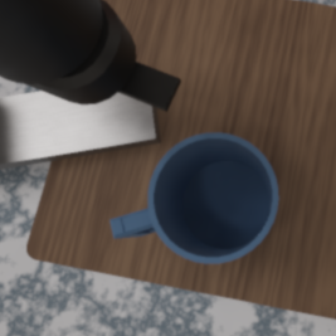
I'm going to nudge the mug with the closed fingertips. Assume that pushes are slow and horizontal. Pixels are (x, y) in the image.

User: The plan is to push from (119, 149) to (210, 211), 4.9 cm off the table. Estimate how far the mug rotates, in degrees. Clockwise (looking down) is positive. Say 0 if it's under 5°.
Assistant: -8
